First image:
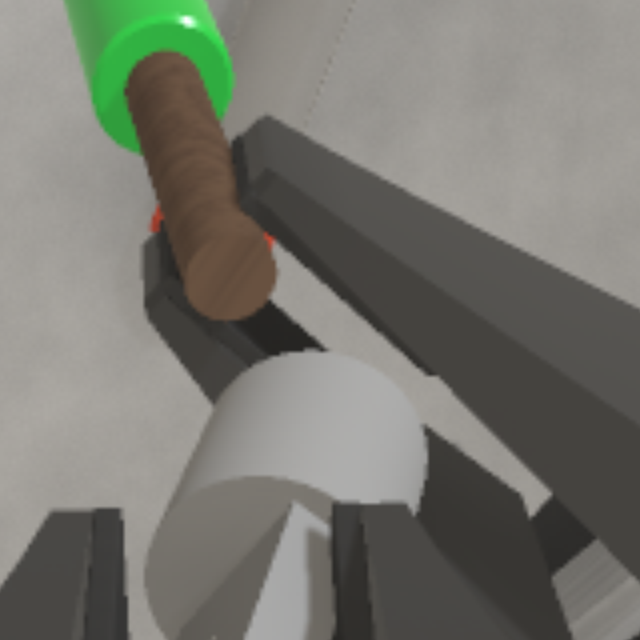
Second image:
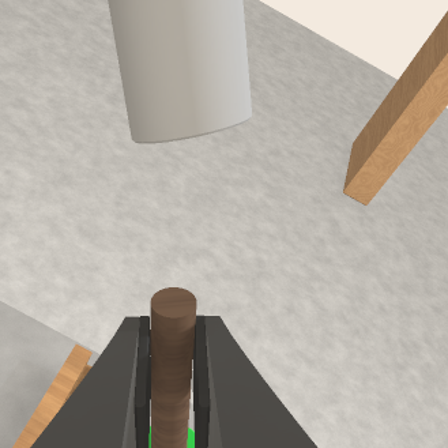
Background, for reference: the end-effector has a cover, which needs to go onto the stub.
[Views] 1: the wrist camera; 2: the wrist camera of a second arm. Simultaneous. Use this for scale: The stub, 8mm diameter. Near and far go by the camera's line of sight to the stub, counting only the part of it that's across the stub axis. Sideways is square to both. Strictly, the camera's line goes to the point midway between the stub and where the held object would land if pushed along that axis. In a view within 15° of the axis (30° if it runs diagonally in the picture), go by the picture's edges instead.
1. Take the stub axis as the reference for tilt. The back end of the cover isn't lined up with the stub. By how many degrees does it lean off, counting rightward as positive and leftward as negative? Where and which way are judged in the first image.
-17°

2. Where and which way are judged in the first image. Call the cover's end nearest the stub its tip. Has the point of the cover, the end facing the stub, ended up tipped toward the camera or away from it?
Away from it

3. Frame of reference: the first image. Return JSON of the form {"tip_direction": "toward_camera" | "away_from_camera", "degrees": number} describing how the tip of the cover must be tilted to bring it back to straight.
{"tip_direction": "toward_camera", "degrees": 13}

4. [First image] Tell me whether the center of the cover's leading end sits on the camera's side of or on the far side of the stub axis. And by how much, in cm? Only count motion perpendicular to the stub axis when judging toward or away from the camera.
0.08 cm to the camera's side

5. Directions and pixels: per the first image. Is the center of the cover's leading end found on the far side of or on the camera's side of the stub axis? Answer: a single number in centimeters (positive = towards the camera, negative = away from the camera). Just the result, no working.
0.08
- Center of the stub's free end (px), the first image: (231, 278)
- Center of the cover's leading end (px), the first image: (314, 454)
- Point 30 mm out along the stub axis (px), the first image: (298, 465)
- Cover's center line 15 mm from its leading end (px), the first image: (279, 553)
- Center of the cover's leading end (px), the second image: (191, 128)
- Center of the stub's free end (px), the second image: (173, 302)
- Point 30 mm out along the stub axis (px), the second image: (178, 134)
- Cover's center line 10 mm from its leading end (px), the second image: (180, 45)
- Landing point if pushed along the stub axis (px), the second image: (183, 301)
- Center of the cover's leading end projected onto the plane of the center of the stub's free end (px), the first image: (243, 263)
